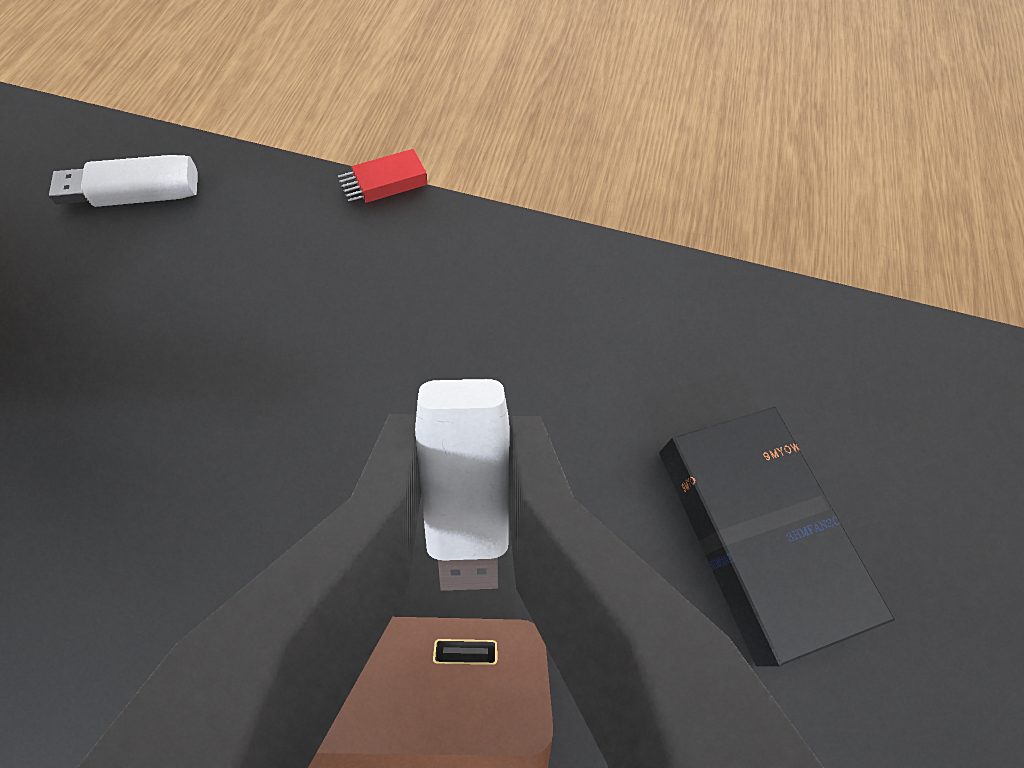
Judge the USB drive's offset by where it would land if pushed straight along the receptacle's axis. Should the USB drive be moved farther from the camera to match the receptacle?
No

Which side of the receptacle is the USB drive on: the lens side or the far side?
the far side

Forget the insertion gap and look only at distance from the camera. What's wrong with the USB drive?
Too far from the camera.

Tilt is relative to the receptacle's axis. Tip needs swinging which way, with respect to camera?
Toward the camera.

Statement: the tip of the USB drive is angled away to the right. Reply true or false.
true

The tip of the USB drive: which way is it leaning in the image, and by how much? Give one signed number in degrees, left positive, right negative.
-3.0°

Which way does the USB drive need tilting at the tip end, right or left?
Left

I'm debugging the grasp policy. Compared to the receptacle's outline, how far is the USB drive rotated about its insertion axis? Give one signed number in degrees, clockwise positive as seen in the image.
-1.9°

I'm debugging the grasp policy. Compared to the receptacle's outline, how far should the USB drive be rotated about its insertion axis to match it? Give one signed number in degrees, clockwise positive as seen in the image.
1.9°
